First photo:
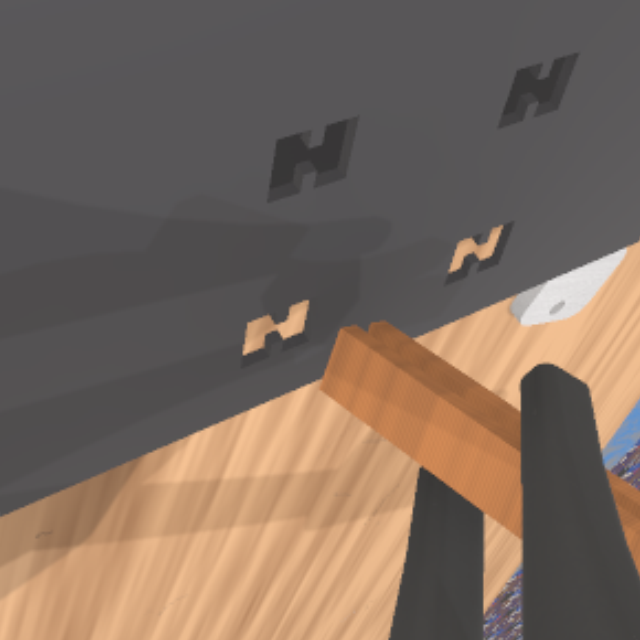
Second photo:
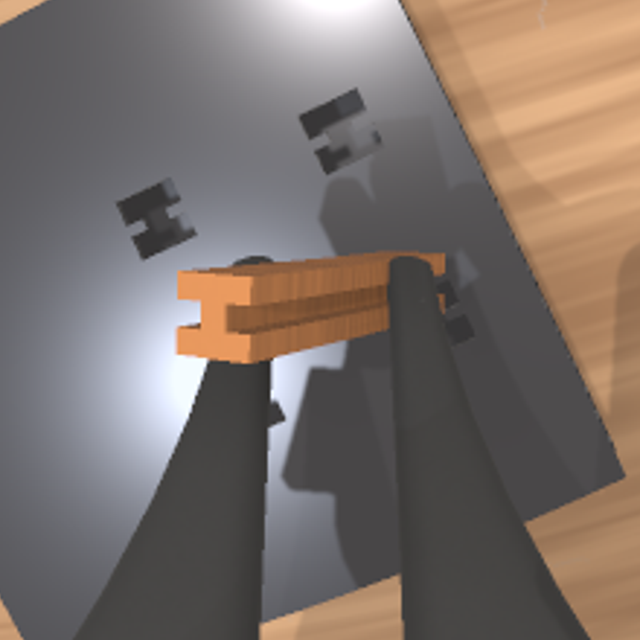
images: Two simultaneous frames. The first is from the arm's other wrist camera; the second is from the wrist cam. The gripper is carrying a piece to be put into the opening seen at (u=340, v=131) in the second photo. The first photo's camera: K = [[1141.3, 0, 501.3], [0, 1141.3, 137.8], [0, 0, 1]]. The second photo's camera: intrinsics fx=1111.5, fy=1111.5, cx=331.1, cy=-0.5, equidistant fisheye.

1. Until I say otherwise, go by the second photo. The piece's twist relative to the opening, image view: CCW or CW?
CW
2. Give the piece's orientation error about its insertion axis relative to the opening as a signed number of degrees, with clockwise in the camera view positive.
26°
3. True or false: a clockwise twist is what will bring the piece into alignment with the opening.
False
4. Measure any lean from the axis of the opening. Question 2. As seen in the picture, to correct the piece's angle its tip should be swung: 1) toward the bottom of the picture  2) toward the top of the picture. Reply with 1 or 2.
2
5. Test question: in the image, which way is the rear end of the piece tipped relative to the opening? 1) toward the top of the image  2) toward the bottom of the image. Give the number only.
1
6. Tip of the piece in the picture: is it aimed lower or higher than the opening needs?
lower
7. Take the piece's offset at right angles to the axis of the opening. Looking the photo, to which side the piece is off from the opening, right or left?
Right
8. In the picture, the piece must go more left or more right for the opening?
More left
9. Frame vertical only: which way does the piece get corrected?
Toward the top
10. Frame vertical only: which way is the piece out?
Toward the bottom
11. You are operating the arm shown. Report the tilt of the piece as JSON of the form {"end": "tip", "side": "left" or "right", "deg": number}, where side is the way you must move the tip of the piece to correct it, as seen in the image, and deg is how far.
{"end": "tip", "side": "left", "deg": 19}
